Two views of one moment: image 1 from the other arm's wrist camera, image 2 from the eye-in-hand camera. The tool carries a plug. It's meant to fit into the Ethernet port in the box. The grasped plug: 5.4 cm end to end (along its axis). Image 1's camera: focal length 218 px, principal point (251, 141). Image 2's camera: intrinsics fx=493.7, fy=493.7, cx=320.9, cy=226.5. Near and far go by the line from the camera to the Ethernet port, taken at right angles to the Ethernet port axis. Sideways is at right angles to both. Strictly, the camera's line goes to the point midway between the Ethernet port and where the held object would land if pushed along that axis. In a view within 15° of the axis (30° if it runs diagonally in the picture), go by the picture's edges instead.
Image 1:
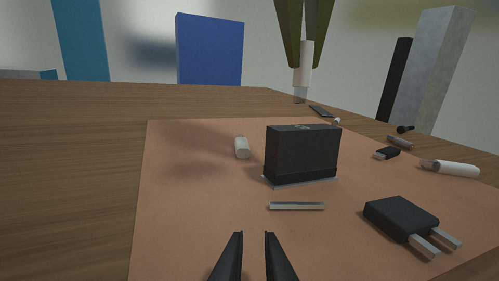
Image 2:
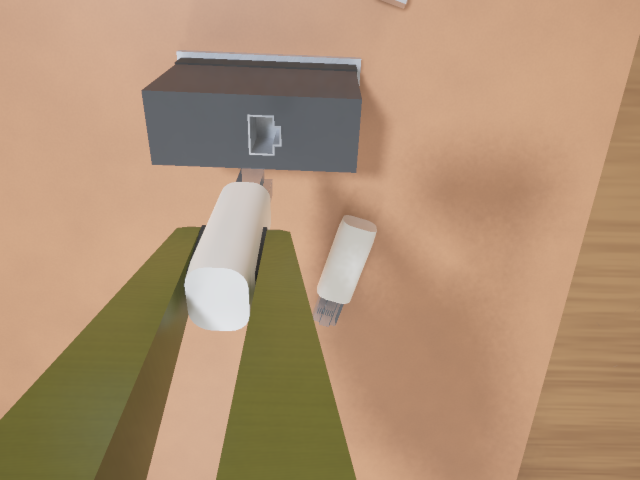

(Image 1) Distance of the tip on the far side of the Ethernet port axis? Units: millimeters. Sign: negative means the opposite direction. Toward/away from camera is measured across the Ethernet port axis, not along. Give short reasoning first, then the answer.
Image 1: tip at (299, 103), Ethernet port at (302, 126)
Image 2: tip at (253, 185), Ethernet port at (261, 135)
Let g be the gap along the axis, d the offset away from image 1's camera, and s the offset to the right in image 1
s ≈ -4.7 mm
In image 1 it looks 21.8 mm out along the axis: 0.98 g + 0.18 d = 21.8
In image 2 it looks 14.4 mm out along the axis: 0.35 g + 0.9 d - 0.25 s = 14.4
Solving: g = 21.0 mm, d = 6.5 mm
Final answer: 6.5
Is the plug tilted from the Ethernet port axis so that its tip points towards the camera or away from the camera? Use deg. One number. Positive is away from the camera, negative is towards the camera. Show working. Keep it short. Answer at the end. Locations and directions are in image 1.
If it were straight, the plug would be seen about 85° from end-on
It's seen about 85° from end-on
Its tail end leans 85 - 85 = 0°
Final answer: 0
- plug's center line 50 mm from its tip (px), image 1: (304, 46)
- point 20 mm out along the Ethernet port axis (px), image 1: (304, 105)
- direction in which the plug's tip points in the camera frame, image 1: [-0.04, 0.96, 0.26]
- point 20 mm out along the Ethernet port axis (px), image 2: (253, 158)
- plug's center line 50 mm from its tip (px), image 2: (221, 288)
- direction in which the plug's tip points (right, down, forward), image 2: [0.01, -0.49, 0.87]
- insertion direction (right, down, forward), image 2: [0.01, -0.49, 0.87]
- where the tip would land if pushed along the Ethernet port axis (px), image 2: (262, 159)
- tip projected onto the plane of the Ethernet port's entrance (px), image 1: (297, 125)
